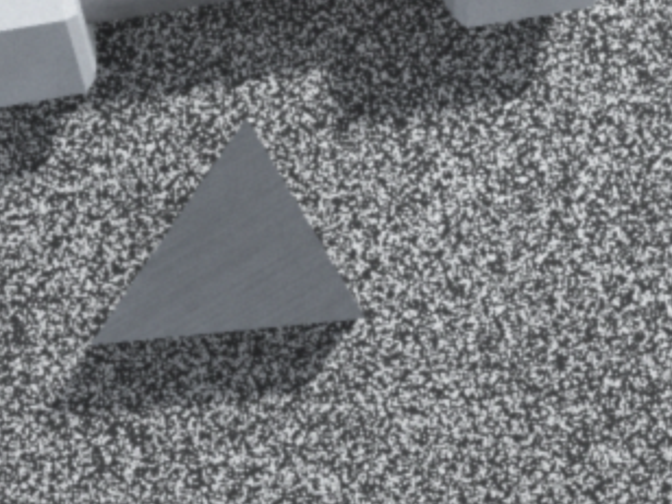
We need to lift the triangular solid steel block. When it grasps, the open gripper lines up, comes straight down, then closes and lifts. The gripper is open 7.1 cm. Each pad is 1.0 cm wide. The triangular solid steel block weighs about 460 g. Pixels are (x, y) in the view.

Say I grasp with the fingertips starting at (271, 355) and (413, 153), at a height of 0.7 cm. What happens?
It slips out of the fingers as they lift.
